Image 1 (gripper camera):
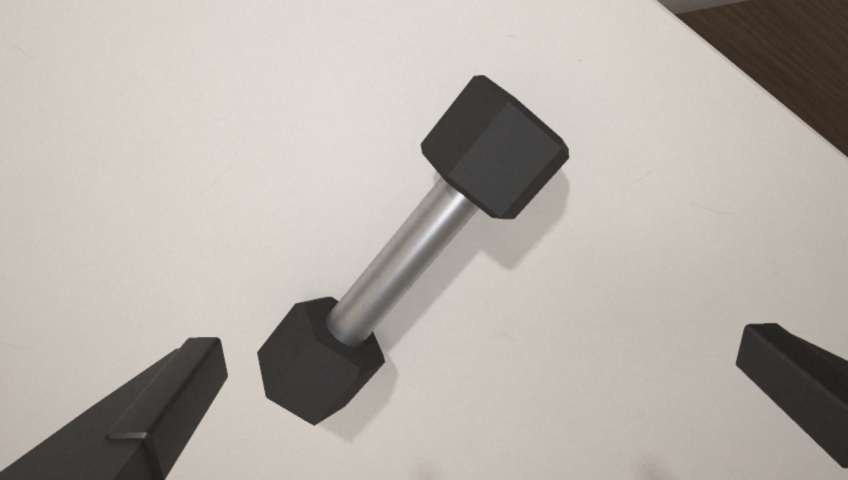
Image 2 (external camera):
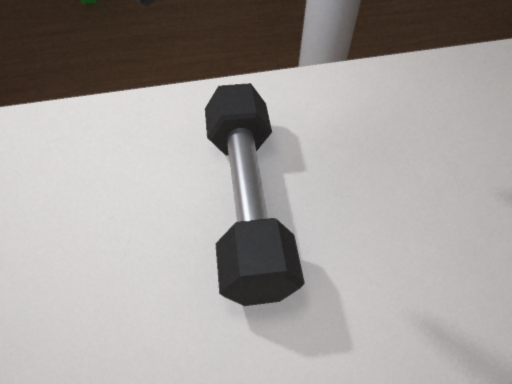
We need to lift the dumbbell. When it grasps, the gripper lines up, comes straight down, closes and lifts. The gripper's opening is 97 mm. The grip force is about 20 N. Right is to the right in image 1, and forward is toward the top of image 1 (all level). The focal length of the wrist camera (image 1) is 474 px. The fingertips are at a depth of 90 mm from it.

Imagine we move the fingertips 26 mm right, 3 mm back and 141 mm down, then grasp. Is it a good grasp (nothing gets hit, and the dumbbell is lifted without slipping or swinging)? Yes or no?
No

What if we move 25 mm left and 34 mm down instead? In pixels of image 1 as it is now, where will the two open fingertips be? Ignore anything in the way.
(181, 279) and (559, 270)

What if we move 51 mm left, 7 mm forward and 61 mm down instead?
(132, 221) and (451, 213)

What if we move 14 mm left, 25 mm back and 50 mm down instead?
(254, 330) and (570, 322)

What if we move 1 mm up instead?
(222, 361) and (742, 348)

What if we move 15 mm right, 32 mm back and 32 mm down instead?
(340, 386) and (691, 377)

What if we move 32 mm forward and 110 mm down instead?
(323, 118) and (578, 111)

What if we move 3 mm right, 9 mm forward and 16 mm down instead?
(261, 280) and (714, 269)

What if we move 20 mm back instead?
(240, 441) and (714, 430)
